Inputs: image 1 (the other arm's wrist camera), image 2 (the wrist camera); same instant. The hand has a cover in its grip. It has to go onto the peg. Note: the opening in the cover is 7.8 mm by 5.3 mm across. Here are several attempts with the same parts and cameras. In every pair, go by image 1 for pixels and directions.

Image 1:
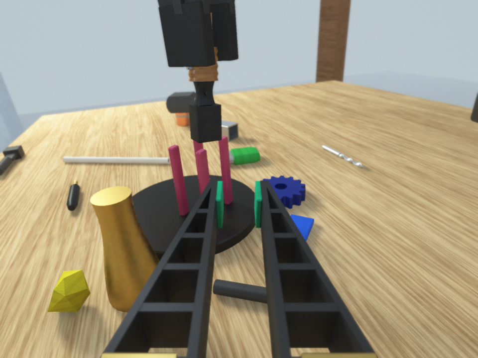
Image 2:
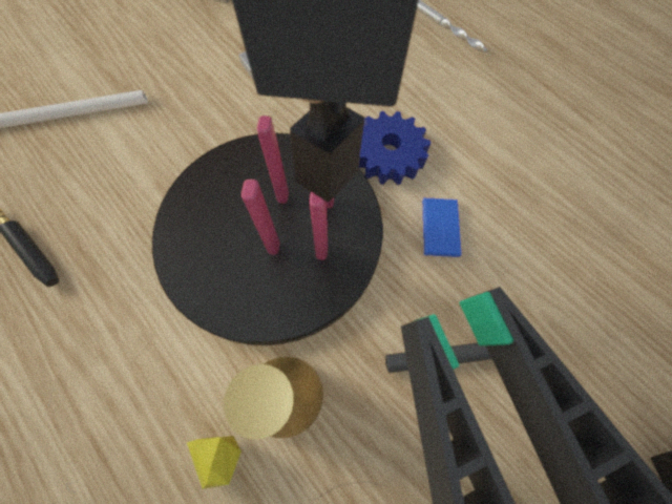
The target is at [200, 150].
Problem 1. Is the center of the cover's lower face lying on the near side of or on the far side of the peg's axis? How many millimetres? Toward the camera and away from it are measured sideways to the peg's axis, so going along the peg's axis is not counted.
0.9 mm to the far side
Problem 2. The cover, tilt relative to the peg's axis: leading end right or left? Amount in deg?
4 deg left
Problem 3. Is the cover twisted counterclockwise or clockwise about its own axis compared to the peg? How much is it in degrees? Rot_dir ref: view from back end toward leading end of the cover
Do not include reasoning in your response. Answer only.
31 deg clockwise
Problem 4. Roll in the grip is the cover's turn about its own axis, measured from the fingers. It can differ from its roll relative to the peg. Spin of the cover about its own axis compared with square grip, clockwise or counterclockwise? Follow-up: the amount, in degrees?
31 deg clockwise

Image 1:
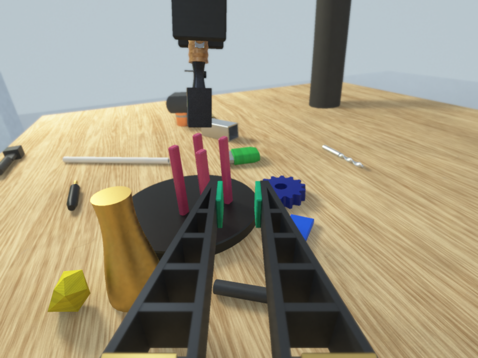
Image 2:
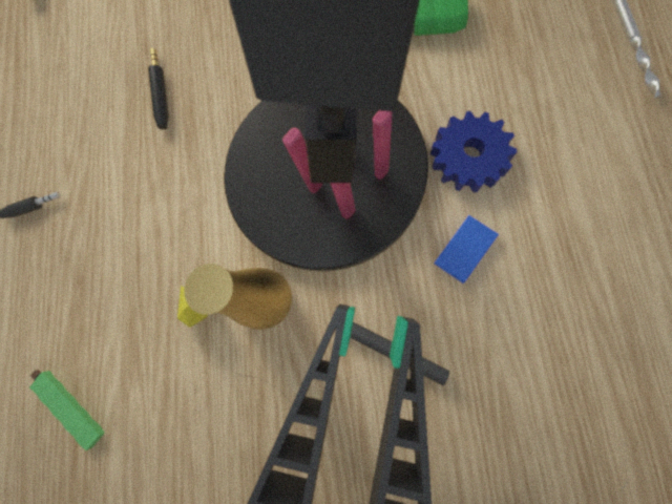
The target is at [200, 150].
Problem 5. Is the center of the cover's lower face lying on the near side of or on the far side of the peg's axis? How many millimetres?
4.8 mm to the near side
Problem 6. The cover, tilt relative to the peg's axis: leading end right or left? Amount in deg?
6 deg left
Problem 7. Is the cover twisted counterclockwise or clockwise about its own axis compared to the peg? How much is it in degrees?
41 deg counterclockwise
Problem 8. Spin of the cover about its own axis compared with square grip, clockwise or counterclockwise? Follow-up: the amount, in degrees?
6 deg counterclockwise

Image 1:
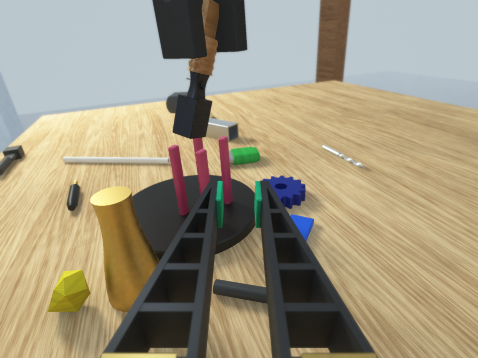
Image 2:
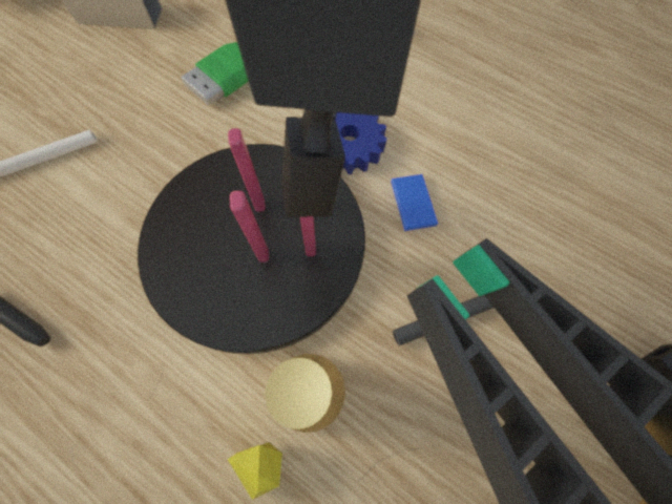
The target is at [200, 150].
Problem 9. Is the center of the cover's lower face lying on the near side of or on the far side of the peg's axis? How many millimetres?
7.8 mm to the near side
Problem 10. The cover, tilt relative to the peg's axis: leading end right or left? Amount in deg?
17 deg left
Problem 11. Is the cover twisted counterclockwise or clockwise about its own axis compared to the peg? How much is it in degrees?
1 deg counterclockwise
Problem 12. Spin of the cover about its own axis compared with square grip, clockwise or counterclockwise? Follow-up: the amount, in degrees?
13 deg counterclockwise

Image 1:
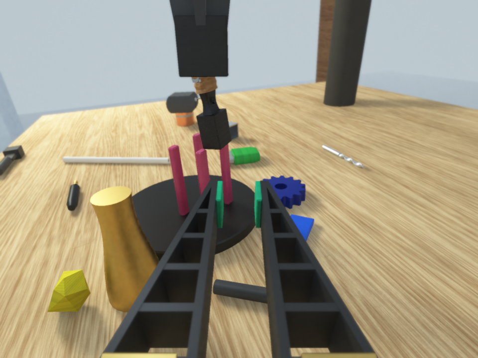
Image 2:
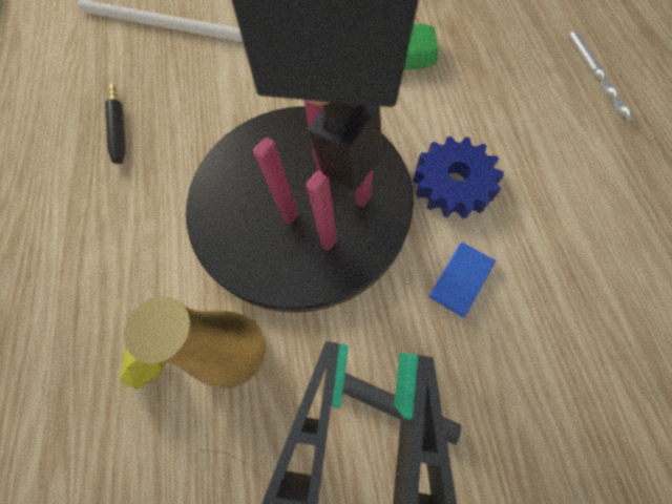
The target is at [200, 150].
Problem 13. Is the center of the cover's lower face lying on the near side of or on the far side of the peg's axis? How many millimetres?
4.8 mm to the far side
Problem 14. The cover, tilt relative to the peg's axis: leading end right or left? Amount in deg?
5 deg right
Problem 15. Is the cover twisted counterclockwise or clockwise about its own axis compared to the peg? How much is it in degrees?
3 deg counterclockwise
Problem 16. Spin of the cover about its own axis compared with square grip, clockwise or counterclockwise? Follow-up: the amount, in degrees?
27 deg clockwise

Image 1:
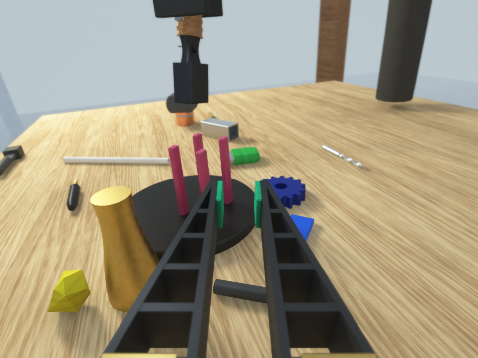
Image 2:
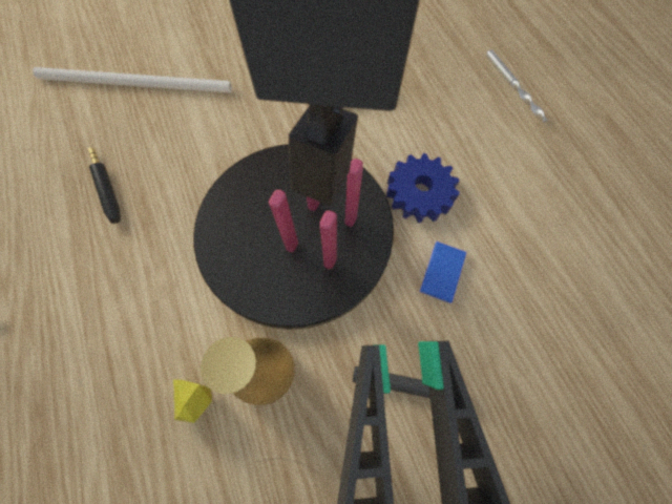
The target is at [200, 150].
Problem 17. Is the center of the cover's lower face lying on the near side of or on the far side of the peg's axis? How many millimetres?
0.7 mm to the near side
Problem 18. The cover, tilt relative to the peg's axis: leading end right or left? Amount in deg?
6 deg left
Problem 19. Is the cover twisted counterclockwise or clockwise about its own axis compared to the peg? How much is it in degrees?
1 deg counterclockwise

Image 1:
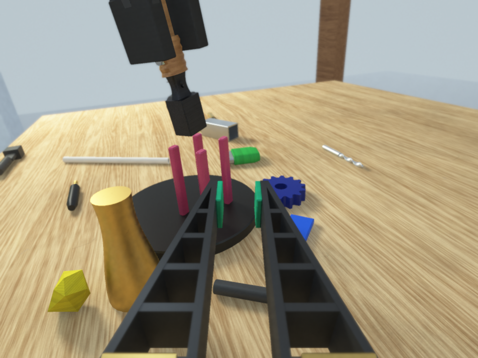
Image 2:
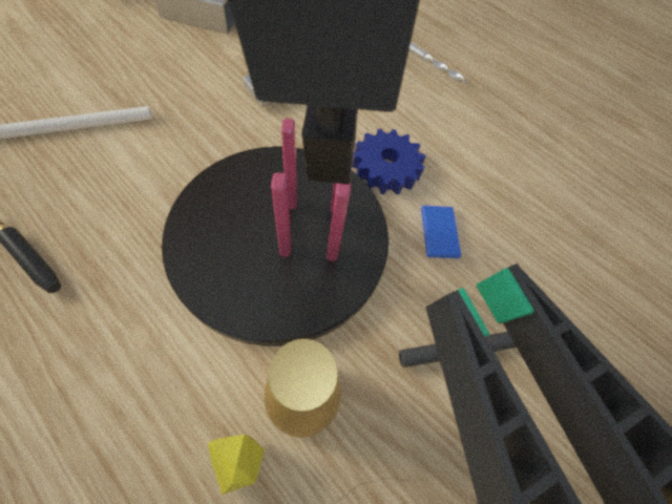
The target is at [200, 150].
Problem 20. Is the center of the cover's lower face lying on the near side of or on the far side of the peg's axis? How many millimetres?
2.8 mm to the far side
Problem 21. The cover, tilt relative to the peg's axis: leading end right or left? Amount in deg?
8 deg right
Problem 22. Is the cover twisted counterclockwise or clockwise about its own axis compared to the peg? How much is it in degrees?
4 deg clockwise
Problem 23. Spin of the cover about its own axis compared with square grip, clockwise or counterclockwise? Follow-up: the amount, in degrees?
1 deg clockwise
